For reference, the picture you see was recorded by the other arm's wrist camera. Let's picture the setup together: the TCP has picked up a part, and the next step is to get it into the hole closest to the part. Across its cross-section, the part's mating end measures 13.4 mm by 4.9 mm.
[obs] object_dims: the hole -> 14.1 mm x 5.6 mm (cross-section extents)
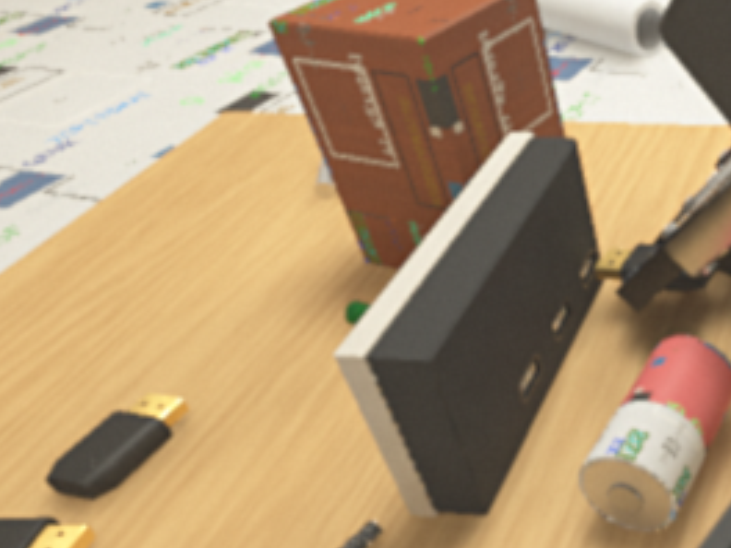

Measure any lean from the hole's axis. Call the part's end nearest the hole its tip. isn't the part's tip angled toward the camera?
no
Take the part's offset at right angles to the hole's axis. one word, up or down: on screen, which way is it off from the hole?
up
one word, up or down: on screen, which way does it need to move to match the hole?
down
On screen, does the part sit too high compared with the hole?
Yes
